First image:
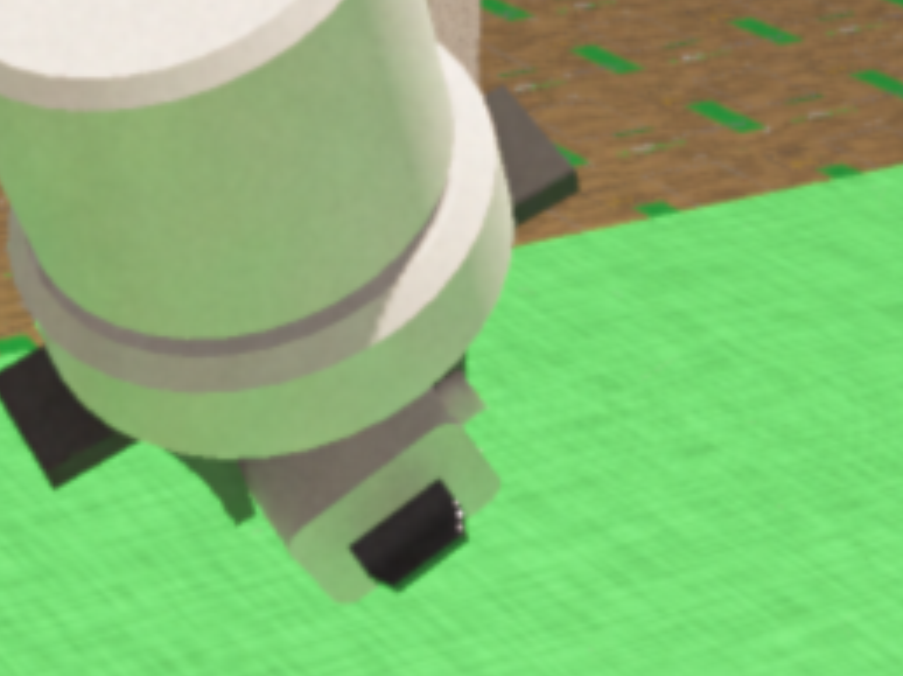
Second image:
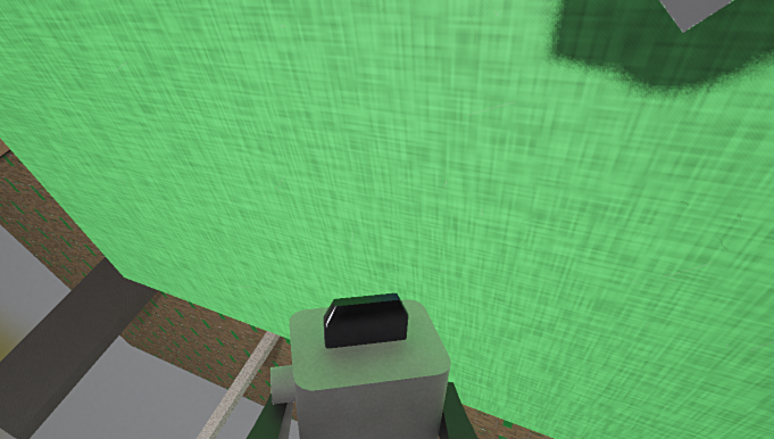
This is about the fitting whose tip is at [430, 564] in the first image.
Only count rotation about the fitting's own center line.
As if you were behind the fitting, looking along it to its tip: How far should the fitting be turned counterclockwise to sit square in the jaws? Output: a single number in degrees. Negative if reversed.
12
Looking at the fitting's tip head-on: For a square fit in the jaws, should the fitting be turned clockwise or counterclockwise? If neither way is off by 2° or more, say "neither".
clockwise
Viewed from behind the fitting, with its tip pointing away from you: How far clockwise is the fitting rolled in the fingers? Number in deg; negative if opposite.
12
